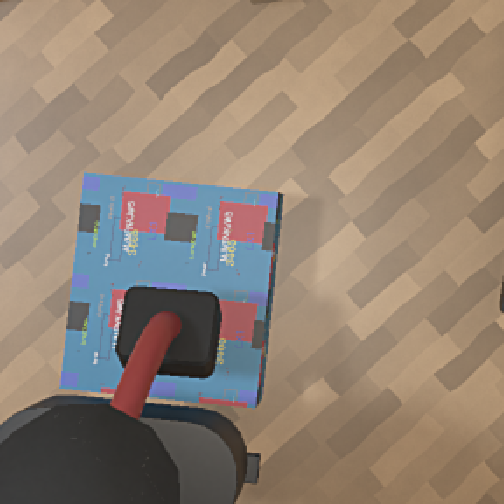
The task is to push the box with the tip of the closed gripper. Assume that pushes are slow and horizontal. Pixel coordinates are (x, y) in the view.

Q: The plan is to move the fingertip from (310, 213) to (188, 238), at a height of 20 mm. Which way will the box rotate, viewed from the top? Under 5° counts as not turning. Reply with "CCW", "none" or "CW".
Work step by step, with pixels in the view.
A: In the view, it goes mostly left.
The center of mass is at (175, 288).
The push's line passes above the center of mass.
Pushing left, above the center of mass, turns it counterclockwise.
Answer: CCW
